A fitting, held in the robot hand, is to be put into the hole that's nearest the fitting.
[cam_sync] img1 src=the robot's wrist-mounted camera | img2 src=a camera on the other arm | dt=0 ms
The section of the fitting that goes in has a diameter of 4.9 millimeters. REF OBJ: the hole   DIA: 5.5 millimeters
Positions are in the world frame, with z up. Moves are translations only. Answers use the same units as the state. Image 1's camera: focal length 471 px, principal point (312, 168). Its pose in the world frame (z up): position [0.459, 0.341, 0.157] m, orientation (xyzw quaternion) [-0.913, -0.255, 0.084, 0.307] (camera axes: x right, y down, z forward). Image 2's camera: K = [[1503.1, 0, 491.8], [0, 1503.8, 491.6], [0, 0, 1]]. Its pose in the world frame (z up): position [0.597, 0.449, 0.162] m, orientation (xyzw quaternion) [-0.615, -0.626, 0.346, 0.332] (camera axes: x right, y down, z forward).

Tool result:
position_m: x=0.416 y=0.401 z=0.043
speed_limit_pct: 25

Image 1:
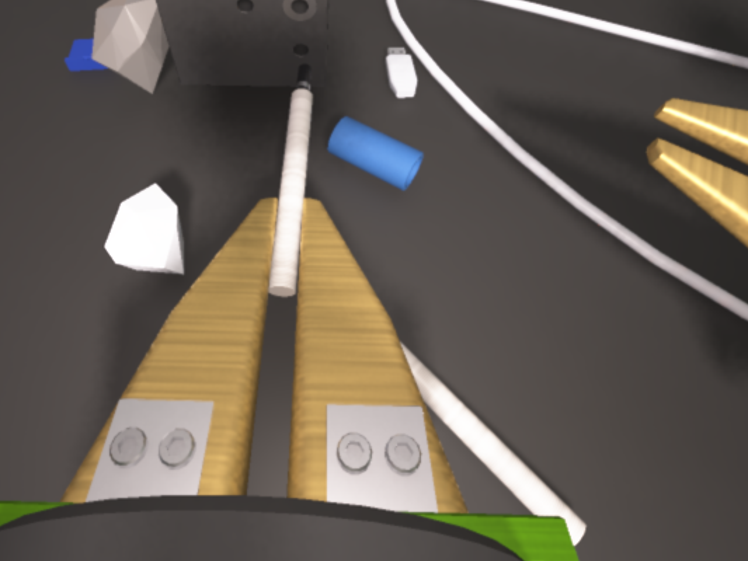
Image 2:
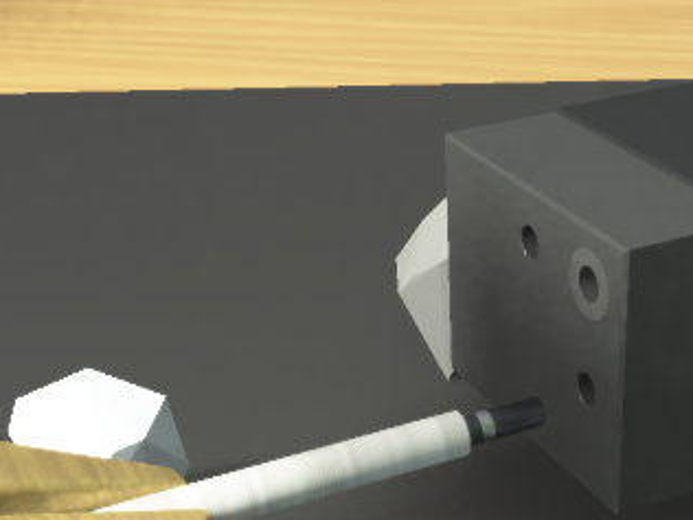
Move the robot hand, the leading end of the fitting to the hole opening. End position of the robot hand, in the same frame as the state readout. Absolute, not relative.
x=0.409 y=0.409 z=0.043
